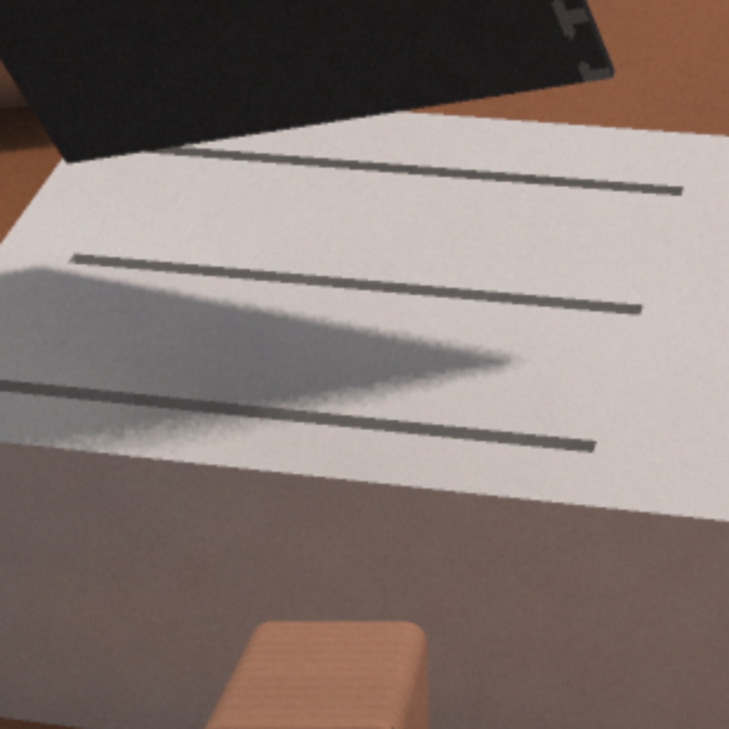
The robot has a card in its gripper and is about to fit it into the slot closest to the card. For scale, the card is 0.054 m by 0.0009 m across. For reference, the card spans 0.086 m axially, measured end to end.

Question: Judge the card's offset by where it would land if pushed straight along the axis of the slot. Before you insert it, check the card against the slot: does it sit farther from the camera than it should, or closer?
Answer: Closer

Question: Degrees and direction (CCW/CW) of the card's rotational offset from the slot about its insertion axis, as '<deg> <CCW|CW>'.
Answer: 3 CW

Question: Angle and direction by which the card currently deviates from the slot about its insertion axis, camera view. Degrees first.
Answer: 3° clockwise

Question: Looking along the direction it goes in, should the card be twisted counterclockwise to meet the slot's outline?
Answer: Yes.

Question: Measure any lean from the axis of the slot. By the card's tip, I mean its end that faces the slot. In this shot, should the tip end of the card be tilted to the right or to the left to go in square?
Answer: It should be tilted to the left.

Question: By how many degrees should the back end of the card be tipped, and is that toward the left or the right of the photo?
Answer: 17°, toward the right.

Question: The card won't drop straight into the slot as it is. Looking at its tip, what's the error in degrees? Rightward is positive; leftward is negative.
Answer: +17°
